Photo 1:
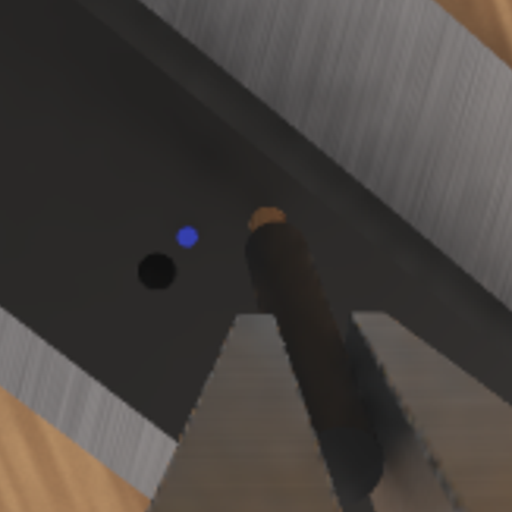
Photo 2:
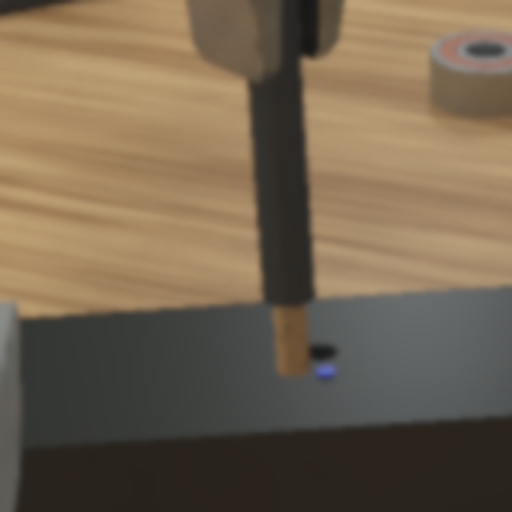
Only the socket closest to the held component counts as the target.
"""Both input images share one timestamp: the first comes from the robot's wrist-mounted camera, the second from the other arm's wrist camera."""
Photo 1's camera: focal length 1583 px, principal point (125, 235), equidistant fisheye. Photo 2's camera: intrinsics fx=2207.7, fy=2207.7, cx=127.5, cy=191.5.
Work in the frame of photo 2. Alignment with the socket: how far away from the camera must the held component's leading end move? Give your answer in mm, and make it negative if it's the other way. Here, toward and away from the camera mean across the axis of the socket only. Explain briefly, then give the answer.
Photo 2: tip at (293, 369), socket at (320, 352)
Photo 1: tip at (267, 223), socket at (157, 271)
Let g be the gap along the axis, d the offset away from photo 2's camera, and s the offset to the right in photo 2
s ≈ -3.0 mm
In photo 2 it looks -1.9 mm out along the axis: 0.87 g + 0.49 d = -1.9
In photo 1 it looks 11.4 mm across the axis (right is positive): -0.77 d - 0.63 s = 11.4
Solving: g = 4.8 mm, d = -12.4 mm
Answer: 12.4
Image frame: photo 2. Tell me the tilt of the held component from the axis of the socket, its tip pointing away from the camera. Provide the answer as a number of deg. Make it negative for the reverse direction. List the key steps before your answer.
If it were straight, the held component would be seen about 60° from end-on
It's seen about 62° from end-on
Its rear end leans 62 - 60 = 2° farther from the camera, so its tip points closer to the camera
Answer: -2
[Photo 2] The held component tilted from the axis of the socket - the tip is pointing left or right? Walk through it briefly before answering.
Tip at (293, 369)
30 mm back along its center line: (277, 115)
If it were straight, that would be at (289, 118)
The difference has a component of 12.6 px left
At about 9.62 px/mm, that's 12.6 / 9.62 = 1.3 mm
Its rear end leans asin(1.3 / 30) = 2° that way, so its tip points right
Answer: right
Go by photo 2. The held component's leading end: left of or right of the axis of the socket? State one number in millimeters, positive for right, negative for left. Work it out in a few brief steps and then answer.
Tip at (293, 369), socket at (320, 352)
Gap along the axis ≈ 4.8 mm
Pushed straight in, it lands at (294, 407)
Its miss has a component of 26.7 px left
Scale that way ≈ 8.87 px/mm
Offset = 26.7 / 8.87 = 3.0 mm
Answer: -3.0
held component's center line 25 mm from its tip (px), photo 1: (293, 308)
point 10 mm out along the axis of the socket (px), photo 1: (159, 298)
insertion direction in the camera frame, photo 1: [0.00, -0.24, 0.97]
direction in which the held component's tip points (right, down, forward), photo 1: [0.00, -0.30, 0.95]
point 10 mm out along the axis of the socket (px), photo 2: (319, 275)
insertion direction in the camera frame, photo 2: [0.05, 0.90, 0.43]
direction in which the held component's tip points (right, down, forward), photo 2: [0.09, 0.92, 0.39]
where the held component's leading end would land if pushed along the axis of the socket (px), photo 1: (263, 212)
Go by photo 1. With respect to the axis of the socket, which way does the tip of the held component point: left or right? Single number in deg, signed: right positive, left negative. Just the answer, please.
0
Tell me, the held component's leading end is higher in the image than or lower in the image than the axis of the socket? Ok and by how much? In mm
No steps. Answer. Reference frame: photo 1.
6.3 mm higher
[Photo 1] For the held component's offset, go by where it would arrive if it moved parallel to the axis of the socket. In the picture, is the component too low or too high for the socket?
It's too high in the picture.
